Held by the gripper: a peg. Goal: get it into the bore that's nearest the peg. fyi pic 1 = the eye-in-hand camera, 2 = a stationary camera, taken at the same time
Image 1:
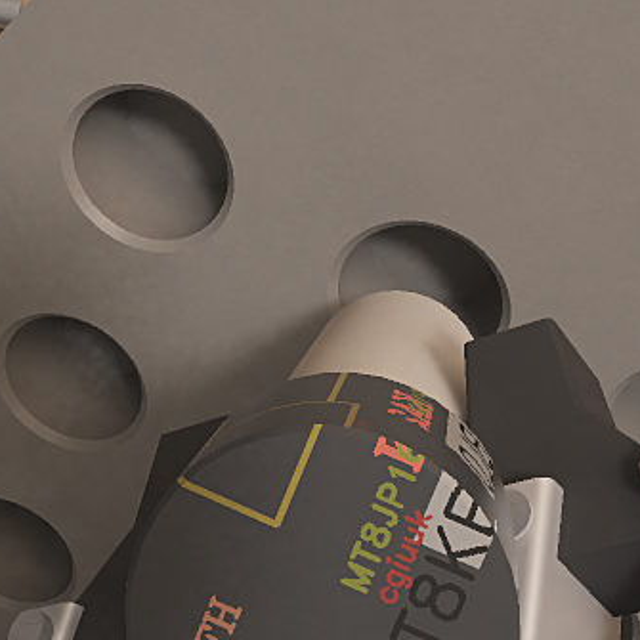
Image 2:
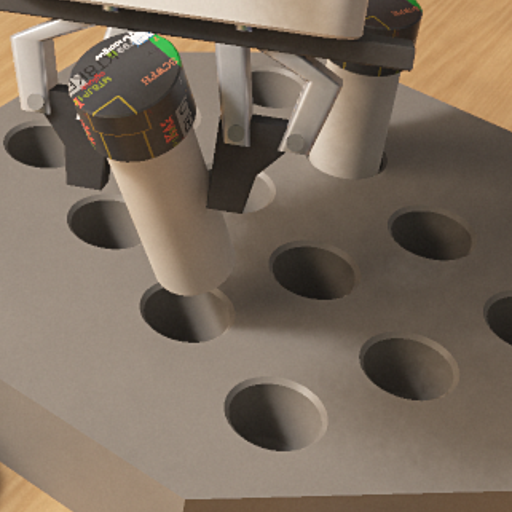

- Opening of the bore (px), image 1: (417, 303)
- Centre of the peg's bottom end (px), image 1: (395, 376)
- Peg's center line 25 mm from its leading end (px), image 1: (381, 423)
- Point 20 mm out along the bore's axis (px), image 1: (388, 380)
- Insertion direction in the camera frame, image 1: [0.24, -0.43, 0.87]
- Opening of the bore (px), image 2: (187, 309)
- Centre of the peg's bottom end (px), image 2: (194, 261)
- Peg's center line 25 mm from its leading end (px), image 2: (174, 208)
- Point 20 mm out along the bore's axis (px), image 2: (194, 256)
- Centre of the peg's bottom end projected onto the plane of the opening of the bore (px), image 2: (188, 307)
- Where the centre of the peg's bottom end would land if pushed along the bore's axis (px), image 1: (420, 309)
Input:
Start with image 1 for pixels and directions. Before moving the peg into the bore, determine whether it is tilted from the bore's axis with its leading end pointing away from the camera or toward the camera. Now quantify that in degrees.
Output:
24 degrees away
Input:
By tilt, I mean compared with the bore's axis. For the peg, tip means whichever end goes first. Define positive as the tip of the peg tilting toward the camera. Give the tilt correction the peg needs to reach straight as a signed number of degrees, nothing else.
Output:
24
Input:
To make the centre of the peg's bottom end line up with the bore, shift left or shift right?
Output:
Left
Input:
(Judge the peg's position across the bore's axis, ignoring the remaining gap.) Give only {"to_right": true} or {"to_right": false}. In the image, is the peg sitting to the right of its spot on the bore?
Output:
{"to_right": true}
